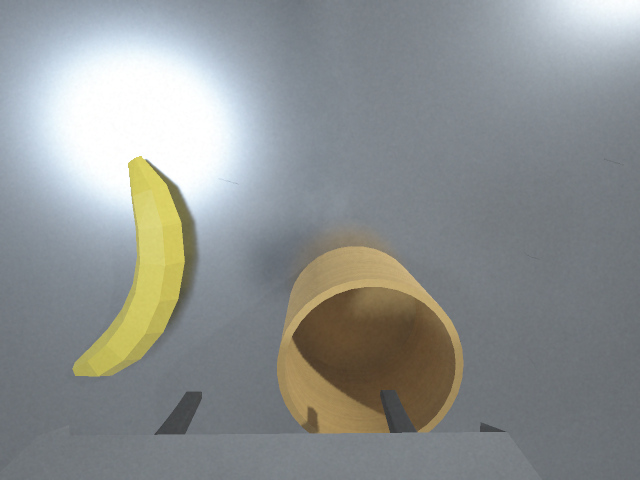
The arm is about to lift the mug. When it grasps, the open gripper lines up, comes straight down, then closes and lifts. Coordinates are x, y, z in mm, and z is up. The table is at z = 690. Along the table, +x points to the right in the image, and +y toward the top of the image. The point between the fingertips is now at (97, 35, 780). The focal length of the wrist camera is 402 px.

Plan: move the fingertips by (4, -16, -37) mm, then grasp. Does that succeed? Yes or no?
Yes
